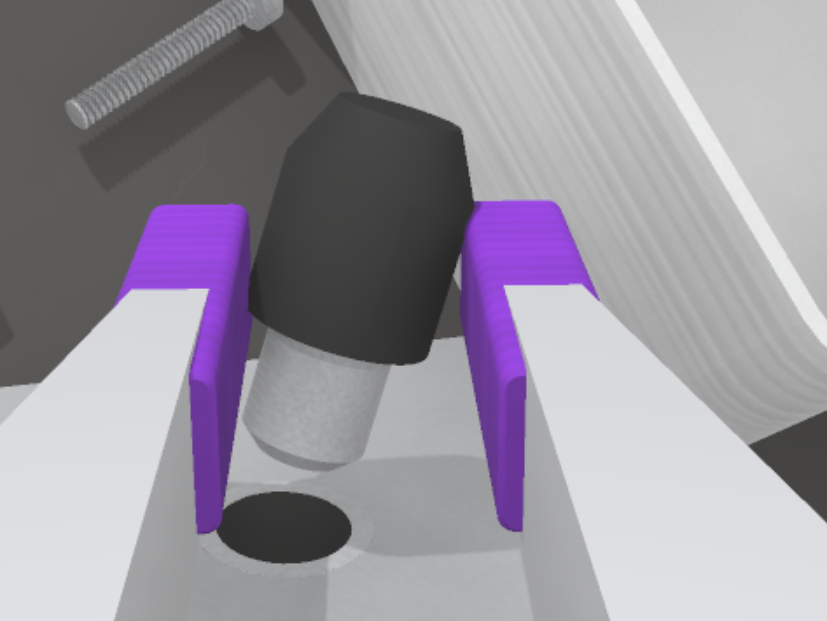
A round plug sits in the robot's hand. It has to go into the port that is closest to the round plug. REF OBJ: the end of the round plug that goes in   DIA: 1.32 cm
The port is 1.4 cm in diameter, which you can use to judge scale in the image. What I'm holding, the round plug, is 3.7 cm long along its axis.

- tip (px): (298, 450)
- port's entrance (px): (283, 526)
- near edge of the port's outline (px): (282, 564)
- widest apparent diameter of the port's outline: 136 px
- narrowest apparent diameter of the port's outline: 72 px
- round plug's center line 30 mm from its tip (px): (380, 177)
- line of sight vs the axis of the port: 59°
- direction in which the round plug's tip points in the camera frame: [-0.28, 0.95, 0.14]
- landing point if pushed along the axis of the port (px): (295, 508)

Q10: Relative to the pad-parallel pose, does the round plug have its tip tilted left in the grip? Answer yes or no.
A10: yes

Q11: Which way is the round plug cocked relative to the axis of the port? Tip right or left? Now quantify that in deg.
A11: left, 14°

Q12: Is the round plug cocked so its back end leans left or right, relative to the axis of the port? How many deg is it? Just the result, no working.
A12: right, 14°

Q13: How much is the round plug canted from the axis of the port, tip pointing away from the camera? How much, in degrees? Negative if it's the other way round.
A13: -6

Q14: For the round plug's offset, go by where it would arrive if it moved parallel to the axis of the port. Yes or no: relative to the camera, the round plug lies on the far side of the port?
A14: Yes

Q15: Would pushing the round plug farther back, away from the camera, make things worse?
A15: Yes
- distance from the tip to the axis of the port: 3.7 mm
